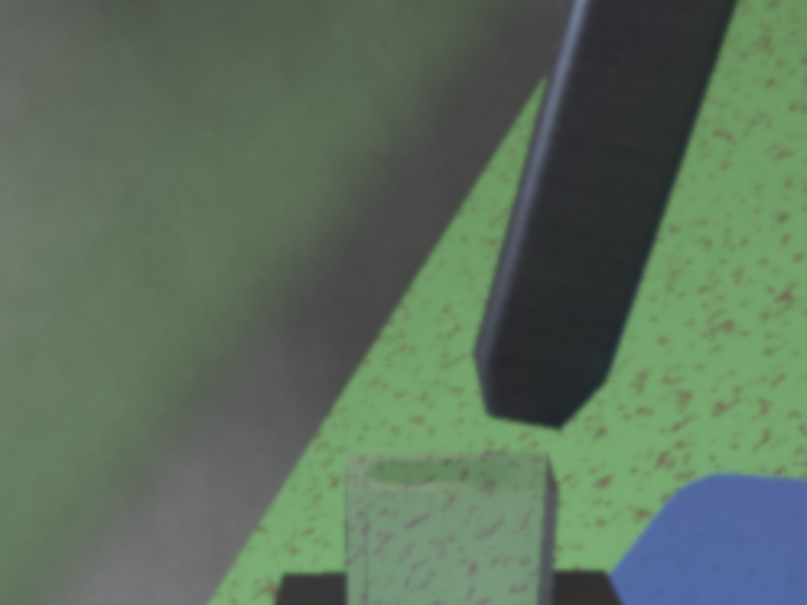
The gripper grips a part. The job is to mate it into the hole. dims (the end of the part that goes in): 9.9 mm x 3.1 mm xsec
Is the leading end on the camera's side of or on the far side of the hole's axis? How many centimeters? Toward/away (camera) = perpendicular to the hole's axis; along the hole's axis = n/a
far side, 0.88 cm

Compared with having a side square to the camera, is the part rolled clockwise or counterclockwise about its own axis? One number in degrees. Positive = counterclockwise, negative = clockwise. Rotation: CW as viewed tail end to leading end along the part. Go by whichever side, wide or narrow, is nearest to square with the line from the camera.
14

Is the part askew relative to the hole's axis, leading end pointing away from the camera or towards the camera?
away

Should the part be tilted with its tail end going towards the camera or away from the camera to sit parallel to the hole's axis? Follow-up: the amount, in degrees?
away, 6°

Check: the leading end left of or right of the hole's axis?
right

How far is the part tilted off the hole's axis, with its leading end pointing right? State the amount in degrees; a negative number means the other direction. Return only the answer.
-13

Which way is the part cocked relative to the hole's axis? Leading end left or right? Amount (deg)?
left, 13°

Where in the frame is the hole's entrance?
(449, 471)

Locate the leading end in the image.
(524, 419)

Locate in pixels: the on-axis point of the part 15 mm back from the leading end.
(589, 205)

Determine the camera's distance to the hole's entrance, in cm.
8.8 cm

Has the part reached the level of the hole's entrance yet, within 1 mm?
yes

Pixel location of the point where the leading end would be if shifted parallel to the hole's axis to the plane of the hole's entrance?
(523, 429)

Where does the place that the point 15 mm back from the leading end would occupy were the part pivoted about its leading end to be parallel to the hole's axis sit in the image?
(537, 194)
